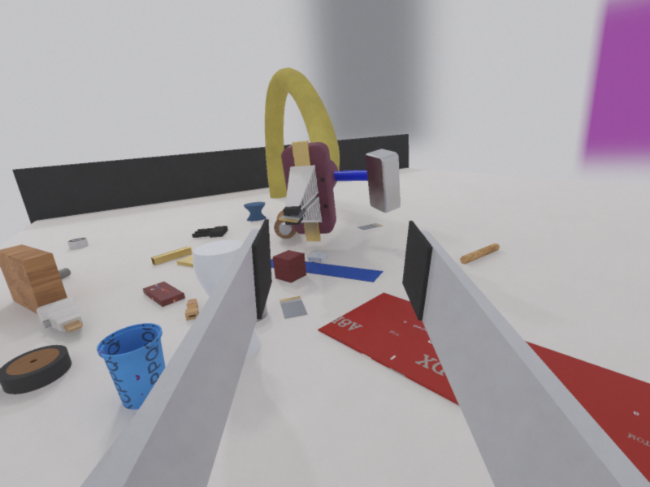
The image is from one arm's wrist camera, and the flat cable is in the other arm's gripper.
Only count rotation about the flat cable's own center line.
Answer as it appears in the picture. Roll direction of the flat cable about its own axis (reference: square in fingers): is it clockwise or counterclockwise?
clockwise

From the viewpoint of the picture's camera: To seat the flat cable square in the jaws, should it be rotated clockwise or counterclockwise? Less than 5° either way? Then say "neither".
counterclockwise

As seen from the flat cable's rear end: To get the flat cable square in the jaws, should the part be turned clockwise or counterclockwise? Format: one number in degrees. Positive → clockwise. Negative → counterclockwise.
+9

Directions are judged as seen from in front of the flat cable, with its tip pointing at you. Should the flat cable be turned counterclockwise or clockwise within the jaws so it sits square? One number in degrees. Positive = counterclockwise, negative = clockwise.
+9
